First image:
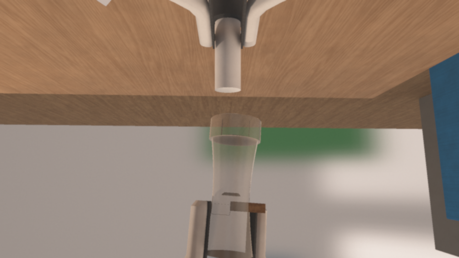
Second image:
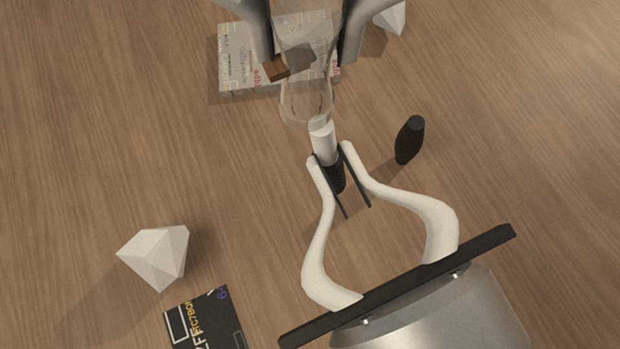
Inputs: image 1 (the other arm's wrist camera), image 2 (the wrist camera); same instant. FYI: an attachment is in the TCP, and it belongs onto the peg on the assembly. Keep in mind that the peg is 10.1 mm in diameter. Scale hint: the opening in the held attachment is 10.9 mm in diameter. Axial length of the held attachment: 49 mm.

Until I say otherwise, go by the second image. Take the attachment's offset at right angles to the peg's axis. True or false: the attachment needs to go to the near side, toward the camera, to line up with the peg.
True
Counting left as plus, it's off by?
3.8 mm
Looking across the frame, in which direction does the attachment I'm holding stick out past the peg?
To the left.
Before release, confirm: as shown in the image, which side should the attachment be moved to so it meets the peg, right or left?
Right
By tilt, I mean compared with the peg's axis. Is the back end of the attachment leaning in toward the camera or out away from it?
toward
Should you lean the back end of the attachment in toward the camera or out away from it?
away
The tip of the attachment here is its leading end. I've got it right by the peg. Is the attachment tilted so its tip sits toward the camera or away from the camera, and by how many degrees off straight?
Tip away from the camera, 9°
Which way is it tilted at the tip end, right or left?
left
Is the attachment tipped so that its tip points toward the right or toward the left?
Its tip points toward the left.
